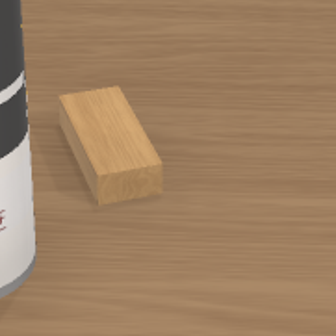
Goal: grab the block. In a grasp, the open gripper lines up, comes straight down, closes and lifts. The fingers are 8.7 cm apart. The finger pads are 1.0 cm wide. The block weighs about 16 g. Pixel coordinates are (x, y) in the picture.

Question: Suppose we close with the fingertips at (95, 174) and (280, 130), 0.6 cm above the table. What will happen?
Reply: A finger hits the block on the way in.
